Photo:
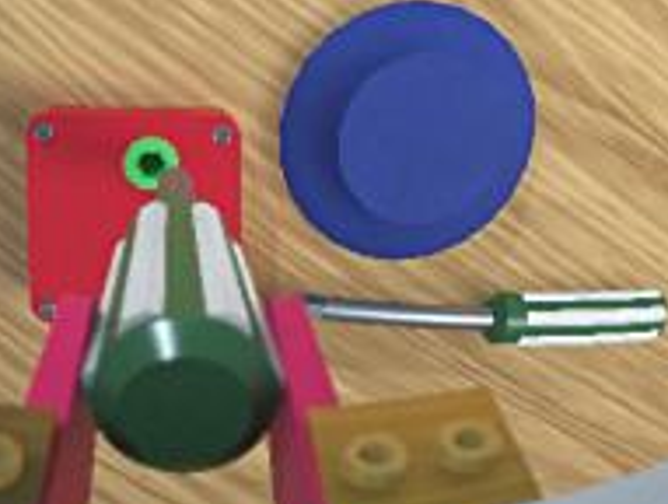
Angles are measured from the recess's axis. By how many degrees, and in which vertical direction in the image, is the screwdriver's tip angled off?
3° down
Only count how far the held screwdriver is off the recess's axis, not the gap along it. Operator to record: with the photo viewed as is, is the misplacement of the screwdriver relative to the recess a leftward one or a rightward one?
Rightward
